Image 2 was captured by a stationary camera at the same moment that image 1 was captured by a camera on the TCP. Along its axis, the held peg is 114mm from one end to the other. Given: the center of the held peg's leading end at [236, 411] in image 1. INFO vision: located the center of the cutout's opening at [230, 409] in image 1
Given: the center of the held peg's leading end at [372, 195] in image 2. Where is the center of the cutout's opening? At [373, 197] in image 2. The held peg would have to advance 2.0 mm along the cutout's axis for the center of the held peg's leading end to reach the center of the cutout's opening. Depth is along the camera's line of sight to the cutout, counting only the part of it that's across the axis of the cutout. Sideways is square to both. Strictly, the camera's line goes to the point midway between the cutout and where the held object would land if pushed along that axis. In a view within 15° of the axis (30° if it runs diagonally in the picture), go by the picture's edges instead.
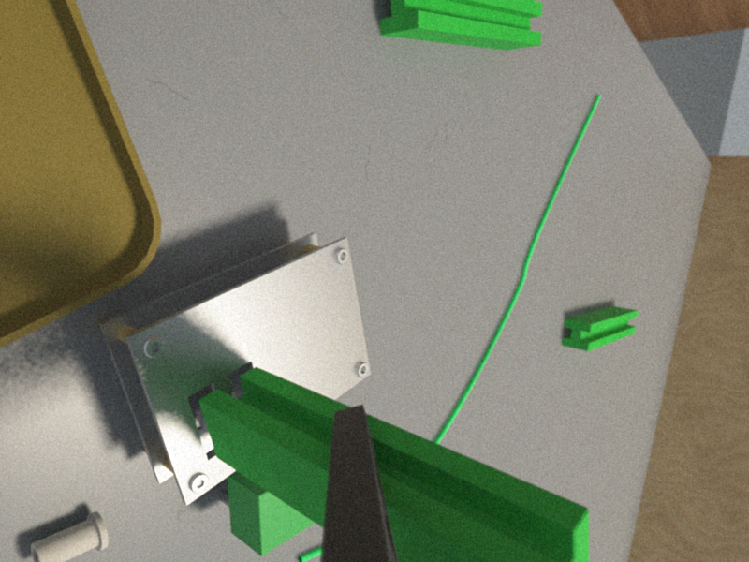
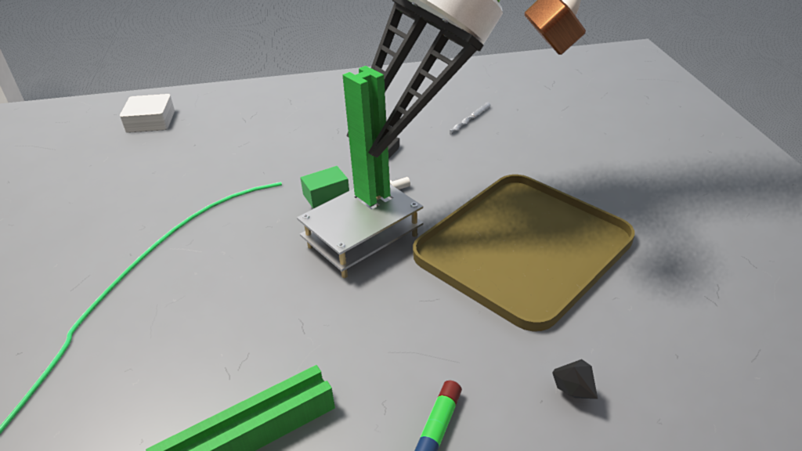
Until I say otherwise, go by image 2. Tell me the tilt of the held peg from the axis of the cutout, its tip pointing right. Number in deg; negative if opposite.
0.2
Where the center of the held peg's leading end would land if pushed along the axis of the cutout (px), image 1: [232, 409]
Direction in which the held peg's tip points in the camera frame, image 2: [0.03, 0.78, 0.63]
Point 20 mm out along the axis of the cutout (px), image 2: [372, 178]
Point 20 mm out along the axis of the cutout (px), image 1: [266, 429]
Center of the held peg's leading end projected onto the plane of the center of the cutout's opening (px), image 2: [372, 197]
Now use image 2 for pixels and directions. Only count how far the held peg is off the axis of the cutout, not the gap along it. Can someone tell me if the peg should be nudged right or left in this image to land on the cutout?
It should be nudged right.
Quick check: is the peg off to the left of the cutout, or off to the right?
It's off to the left.
